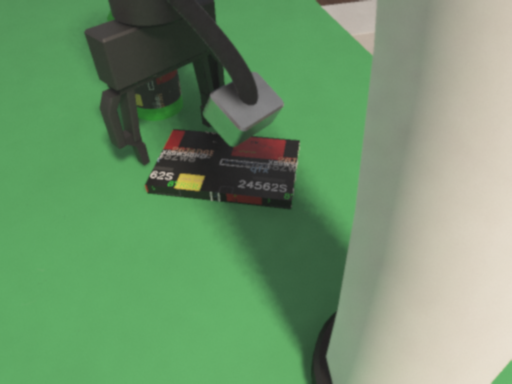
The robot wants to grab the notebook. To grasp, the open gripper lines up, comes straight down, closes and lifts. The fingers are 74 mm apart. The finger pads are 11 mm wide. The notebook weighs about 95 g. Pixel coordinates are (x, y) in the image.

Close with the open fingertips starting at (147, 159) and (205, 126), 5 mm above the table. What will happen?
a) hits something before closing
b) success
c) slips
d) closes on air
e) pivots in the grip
c
